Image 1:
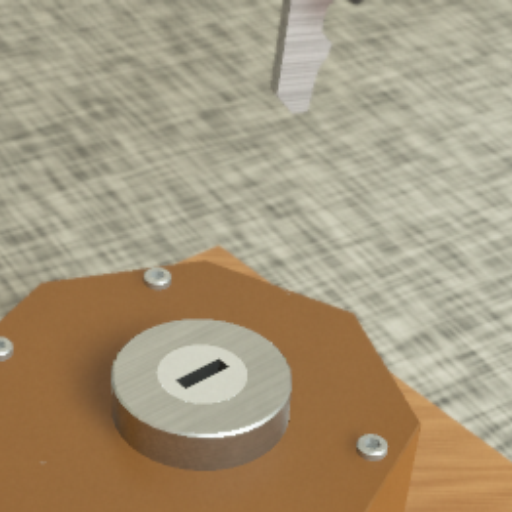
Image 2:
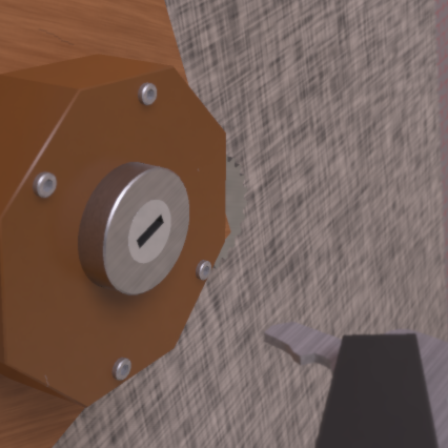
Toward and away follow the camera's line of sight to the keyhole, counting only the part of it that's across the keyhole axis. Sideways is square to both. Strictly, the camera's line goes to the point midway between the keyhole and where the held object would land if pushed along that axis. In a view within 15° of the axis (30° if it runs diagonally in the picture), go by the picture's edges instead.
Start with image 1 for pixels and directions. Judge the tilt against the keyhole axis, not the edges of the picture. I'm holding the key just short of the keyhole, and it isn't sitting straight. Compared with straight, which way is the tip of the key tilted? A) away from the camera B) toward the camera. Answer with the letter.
B
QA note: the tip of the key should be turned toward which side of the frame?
Right
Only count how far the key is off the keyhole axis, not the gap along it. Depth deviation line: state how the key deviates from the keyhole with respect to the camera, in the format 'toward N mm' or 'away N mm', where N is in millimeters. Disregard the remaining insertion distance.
away 12 mm
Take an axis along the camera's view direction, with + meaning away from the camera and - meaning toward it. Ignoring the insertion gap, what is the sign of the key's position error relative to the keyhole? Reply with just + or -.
+
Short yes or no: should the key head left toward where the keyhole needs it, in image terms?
Yes
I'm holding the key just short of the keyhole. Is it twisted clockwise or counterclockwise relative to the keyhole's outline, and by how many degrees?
Clockwise, 12.8 degrees.
